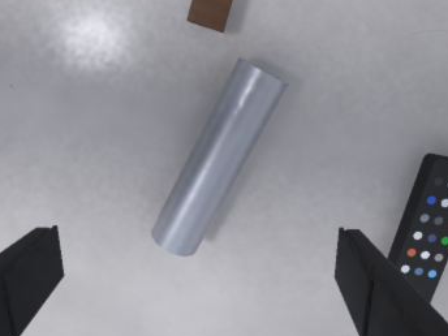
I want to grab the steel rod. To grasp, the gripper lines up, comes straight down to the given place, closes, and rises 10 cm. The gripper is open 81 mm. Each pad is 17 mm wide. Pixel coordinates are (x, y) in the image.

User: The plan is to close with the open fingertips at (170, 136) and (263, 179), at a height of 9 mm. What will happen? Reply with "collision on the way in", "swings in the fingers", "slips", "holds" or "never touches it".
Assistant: holds
